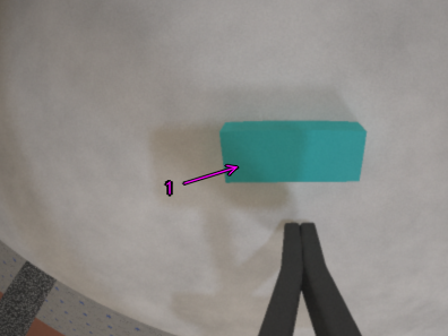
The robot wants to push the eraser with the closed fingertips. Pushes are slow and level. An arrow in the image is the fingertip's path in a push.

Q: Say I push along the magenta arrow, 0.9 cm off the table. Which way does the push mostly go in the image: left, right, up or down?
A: right

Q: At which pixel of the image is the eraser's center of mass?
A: (293, 151)

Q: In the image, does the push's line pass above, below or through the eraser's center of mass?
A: Through it

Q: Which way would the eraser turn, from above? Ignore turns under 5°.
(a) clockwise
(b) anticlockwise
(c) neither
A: c
